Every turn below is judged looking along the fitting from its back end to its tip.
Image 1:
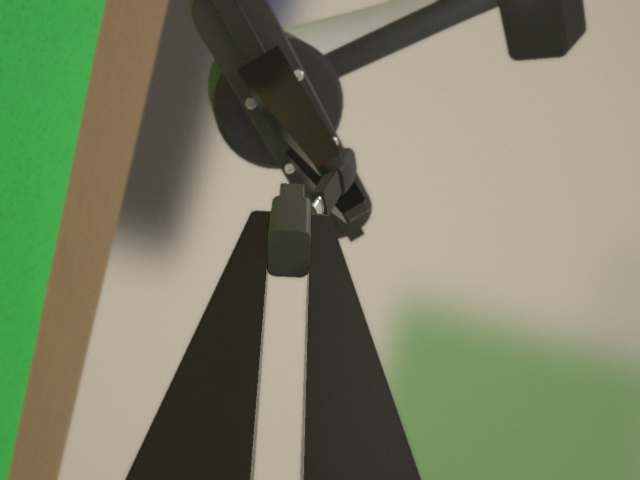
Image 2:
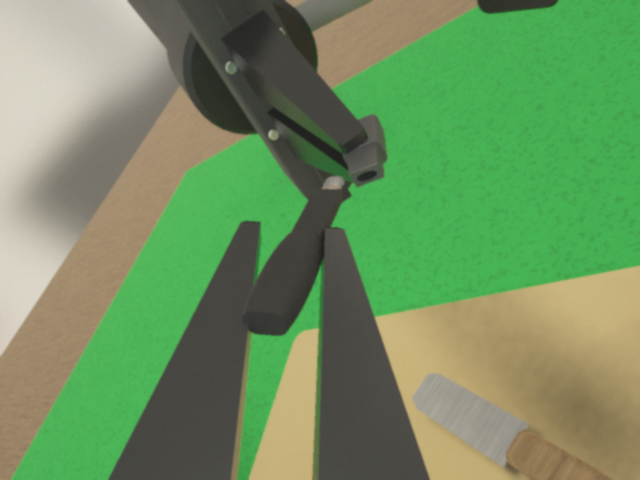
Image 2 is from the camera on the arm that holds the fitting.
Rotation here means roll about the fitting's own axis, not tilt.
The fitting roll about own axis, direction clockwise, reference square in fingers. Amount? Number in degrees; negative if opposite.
-14
